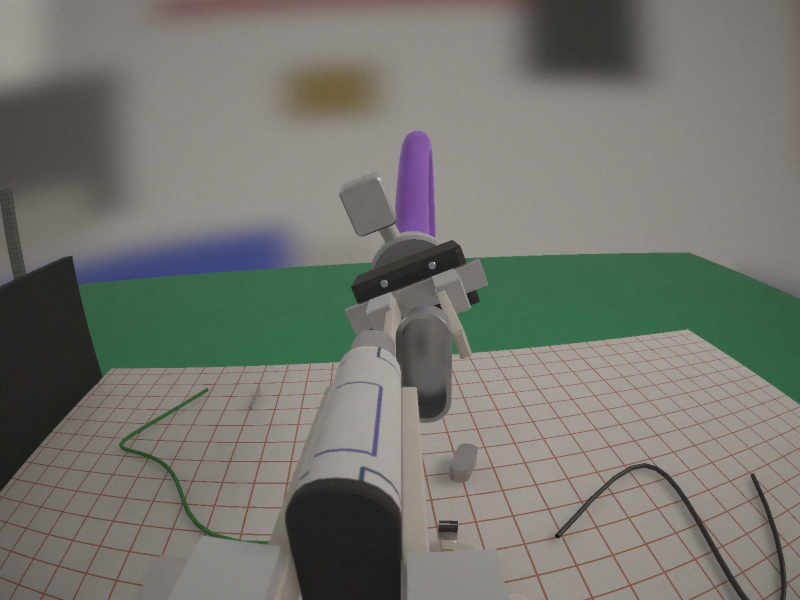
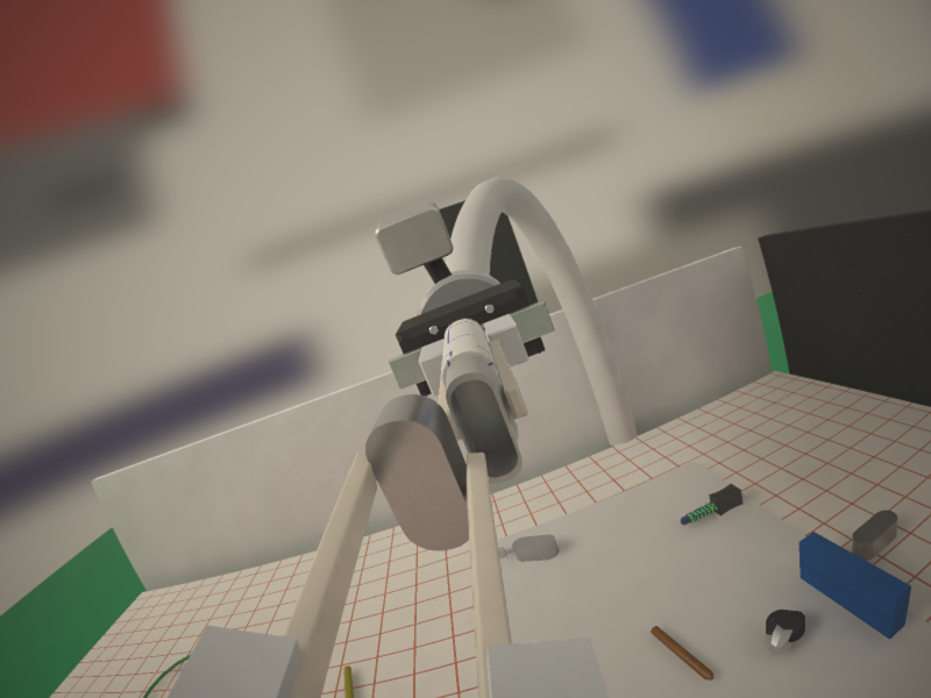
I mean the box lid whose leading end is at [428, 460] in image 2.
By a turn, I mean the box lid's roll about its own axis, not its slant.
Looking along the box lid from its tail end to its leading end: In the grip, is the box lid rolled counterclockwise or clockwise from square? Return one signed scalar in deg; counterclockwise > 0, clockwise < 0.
+18.9

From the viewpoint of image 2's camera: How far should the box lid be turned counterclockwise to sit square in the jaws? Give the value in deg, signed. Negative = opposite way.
-18.9

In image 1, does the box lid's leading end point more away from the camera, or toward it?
toward
